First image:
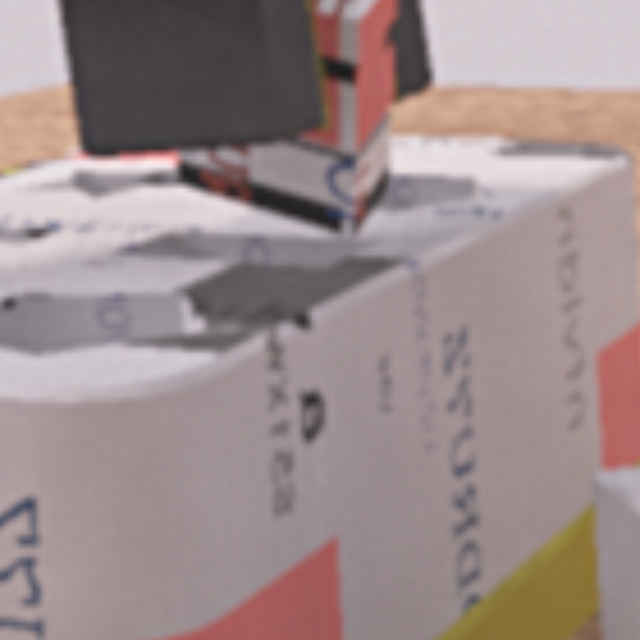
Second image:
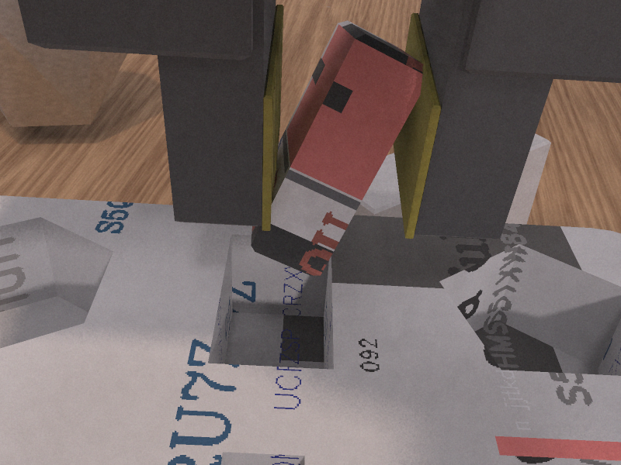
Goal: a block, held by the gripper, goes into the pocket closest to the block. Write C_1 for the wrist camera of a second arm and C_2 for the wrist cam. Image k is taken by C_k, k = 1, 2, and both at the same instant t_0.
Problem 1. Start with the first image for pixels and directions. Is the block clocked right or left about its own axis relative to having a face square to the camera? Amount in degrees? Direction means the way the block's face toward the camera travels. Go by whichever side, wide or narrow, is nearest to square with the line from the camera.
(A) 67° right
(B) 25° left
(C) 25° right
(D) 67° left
B
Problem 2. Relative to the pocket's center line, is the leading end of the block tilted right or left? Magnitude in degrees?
Left, 3°
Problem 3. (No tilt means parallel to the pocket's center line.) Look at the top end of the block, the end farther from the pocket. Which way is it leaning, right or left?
Right
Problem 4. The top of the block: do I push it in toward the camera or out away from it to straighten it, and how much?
Out away from the camera, 28 degrees
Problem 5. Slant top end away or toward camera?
away
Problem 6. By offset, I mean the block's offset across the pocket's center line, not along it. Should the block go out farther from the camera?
Yes
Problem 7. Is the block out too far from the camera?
No
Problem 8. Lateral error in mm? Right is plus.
4.3 mm
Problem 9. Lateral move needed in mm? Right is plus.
-4.3 mm
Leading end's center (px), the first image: (282,193)
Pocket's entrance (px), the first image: (243,247)
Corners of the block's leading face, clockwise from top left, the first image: (219,152), (377,198), (349,237), (188,189)
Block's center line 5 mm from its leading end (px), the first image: (282,153)
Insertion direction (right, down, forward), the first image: [0.06, 1.00, 0.02]
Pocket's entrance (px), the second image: (276,294)
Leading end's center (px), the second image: (281,235)
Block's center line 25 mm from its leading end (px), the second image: (373,57)
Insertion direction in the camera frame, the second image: [-0.06, 0.81, 0.59]
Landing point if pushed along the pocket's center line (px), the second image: (280,270)
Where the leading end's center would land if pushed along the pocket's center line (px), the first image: (285,250)
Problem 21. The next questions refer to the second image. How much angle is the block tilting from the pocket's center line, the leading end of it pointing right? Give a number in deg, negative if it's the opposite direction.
-24
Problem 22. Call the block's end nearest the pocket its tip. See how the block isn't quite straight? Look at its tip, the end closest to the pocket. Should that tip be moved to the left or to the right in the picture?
Right
